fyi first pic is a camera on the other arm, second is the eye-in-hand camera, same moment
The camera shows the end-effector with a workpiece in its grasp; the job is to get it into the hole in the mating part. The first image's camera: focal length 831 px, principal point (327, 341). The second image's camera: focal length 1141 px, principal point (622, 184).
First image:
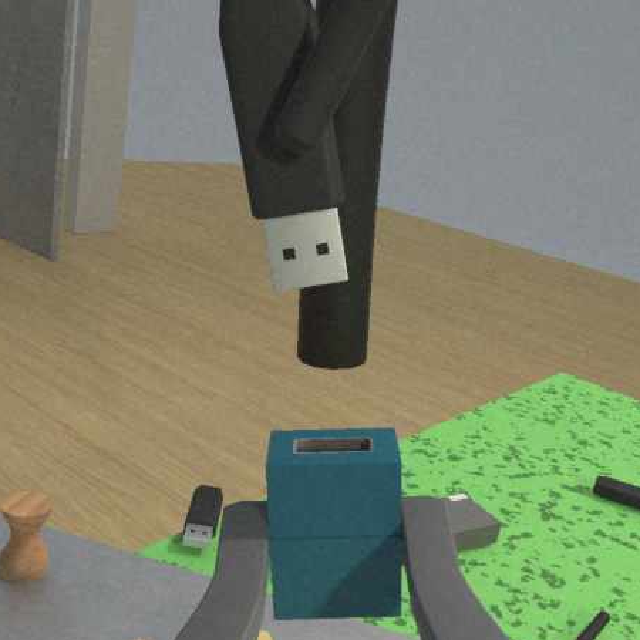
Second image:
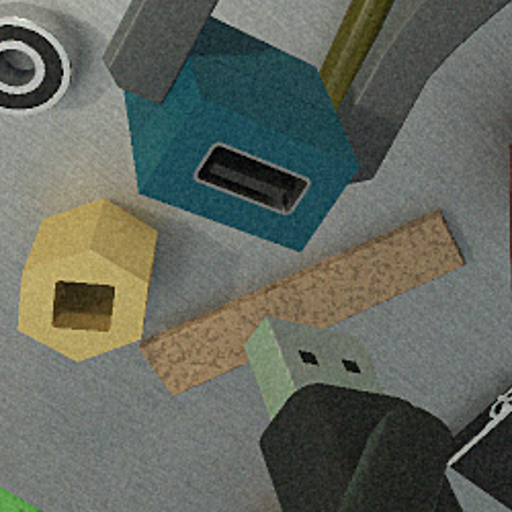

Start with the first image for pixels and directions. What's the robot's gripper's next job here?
Tilt the workpiece's back end 7 degrees to the right, pivoting on its tip. Move the workpiece 2.7 mm to the right and 2.6 mm nearer to the camera. Then guide it straight in.
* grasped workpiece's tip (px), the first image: (311, 284)
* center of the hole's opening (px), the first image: (333, 445)
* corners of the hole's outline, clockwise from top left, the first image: (296, 440), (369, 438), (371, 450), (295, 452)
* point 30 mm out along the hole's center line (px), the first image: (328, 271)
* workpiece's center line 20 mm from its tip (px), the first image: (290, 159)
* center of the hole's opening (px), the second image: (253, 179)
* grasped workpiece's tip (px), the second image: (303, 340)
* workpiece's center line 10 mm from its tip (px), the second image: (331, 407)
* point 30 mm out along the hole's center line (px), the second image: (298, 330)
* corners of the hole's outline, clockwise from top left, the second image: (216, 144), (309, 181), (287, 213), (195, 177)
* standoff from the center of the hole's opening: 27.4 mm
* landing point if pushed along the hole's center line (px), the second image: (262, 203)
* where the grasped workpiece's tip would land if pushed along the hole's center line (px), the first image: (317, 439)
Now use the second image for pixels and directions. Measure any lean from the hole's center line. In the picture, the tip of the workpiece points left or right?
left
